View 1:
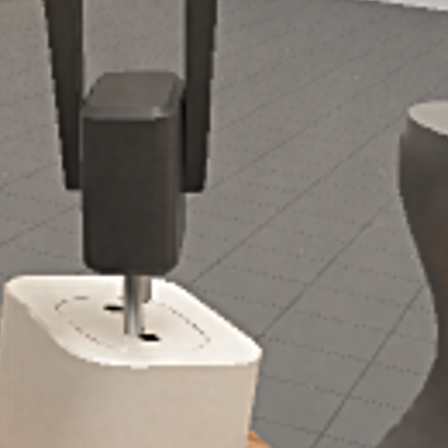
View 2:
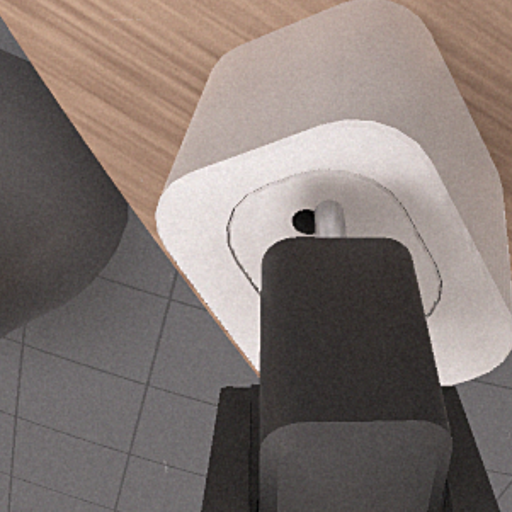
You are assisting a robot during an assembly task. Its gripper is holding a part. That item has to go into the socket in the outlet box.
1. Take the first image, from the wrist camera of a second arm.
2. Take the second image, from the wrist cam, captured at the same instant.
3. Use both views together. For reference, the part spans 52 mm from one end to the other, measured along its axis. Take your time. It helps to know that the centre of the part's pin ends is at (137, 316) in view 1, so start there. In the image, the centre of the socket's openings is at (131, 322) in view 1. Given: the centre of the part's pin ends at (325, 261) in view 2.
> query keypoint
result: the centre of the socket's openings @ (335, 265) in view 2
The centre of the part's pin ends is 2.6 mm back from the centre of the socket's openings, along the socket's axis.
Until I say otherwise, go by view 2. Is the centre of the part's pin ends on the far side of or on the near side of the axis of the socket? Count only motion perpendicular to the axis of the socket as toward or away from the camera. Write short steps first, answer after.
View 2: tip at (325, 261), socket at (335, 265)
View 1: tip at (137, 316), socket at (131, 322)
Let g be the gap along the axis, d the offset away from view 2's camera, and s the offset to the right in view 2
s ≈ -1.6 mm
In view 2 it looks -0.4 mm out along the axis: 0.67 g + 0.74 d + 0.01 s = -0.4
In view 1 it looks 1.5 mm out along the axis: 0.95 g + 0.31 d + 0.03 s = 1.5
Solving: g = 2.6 mm, d = -2.8 mm
Answer: near side

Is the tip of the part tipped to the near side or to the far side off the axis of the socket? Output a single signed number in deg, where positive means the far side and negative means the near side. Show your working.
If it were straight, the part would be seen about 42° from end-on
It's seen about 37° from end-on
Its rear end leans 42 - 37 = 5° to the near side, so its tip points to the far side
Answer: 5

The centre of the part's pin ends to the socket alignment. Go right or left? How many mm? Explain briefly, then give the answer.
Tip at (325, 261), socket at (335, 265)
Gap along the axis ≈ 2.6 mm
Pushed straight in, it lands at (327, 250)
Its miss has a component of 9.9 px left
Scale that way ≈ 6.39 px/mm
Offset = 9.9 / 6.39 = 1.5 mm
Answer: right, 1.5 mm

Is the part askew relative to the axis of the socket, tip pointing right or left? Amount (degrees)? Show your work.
Tip at (325, 261)
30 mm back along its center line: (338, 399)
If it were straight, that would be at (302, 411)
The difference has a component of 32.9 px right
At about 7.82 px/mm, that's 32.9 / 7.82 = 4.2 mm
Its rear end leans asin(4.2 / 30) = 8° that way, so its tip points left
Answer: left, 8°

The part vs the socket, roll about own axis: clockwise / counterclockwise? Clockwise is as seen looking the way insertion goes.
clockwise

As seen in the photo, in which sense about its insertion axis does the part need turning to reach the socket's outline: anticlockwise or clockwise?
anticlockwise
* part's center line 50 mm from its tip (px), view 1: (133, 96)
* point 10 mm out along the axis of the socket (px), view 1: (137, 280)
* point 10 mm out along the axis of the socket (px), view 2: (329, 309)
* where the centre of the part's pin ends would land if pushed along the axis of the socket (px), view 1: (136, 327)

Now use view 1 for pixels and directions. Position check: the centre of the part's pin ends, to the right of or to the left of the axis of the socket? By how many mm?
right, 1.3 mm
